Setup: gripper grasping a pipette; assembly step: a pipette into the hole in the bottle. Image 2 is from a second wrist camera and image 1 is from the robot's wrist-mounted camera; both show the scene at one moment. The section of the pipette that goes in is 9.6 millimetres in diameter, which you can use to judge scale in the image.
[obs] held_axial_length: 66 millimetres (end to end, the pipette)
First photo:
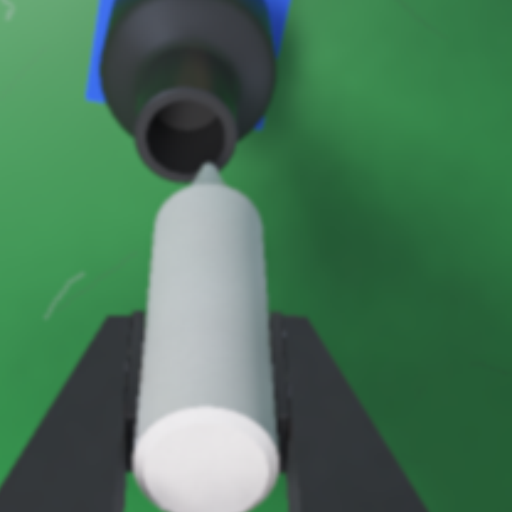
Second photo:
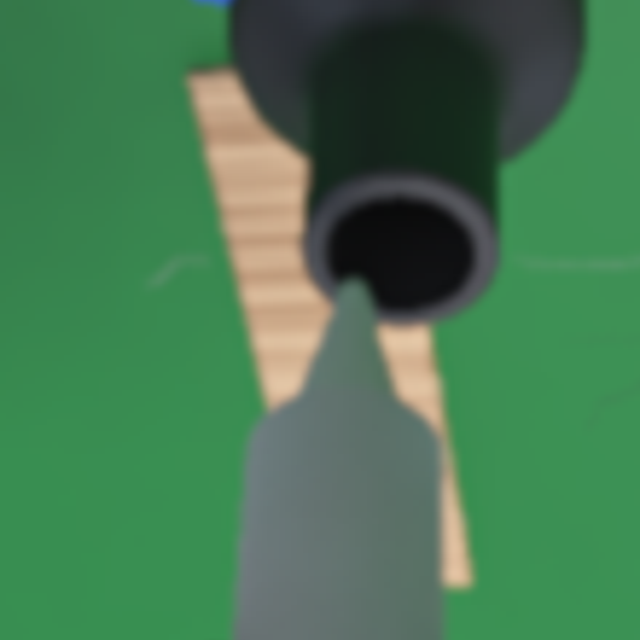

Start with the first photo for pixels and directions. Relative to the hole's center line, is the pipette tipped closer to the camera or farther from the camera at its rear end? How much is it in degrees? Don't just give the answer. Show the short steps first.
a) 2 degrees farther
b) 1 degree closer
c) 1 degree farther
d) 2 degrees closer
If it were straight, the pipette would be seen about 24° from end-on
It's seen about 25° from end-on
Its rear end leans 25 - 24 = 1° farther from the camera, so its tip points closer to the camera
Final answer: c
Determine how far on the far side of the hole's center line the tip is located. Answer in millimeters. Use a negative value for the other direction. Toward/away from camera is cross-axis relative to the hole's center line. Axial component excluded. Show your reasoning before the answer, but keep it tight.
The first photo: tip at (208, 170), hole at (185, 137)
The second photo: tip at (352, 292), hole at (400, 255)
Let g be the gap along the axis, d the offset away from the first photo's camera, and s the offset to the right in the first photo
s ≈ 3.4 mm
In the first photo it looks 4.4 mm out along the axis: 0.38 g + 0.92 d - 0.02 s = 4.4
In the second photo it looks 2.8 mm out along the axis: 0.64 g - 0.77 d - 0.01 s = 2.8
Solving: g = 6.9 mm, d = 2.0 mm
Final answer: 2.0
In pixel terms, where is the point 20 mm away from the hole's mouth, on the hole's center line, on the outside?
(183, 196)
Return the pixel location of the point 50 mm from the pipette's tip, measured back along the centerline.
(206, 375)
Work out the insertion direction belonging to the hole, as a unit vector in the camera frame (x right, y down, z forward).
[0.00, -0.48, 0.88]
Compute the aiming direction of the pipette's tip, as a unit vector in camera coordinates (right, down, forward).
[0.01, -0.50, 0.87]
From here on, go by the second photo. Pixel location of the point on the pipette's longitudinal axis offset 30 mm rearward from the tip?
(341, 581)
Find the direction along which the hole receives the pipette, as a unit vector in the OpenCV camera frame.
[0.00, -0.75, 0.67]
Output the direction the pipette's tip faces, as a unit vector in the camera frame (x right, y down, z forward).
[0.00, -0.73, 0.68]
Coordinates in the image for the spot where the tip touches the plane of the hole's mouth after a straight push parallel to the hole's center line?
(355, 231)
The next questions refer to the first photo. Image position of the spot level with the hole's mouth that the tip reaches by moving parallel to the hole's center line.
(208, 151)
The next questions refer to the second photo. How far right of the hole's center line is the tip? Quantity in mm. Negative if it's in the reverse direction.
-3.4
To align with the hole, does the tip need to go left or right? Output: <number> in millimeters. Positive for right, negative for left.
3.4
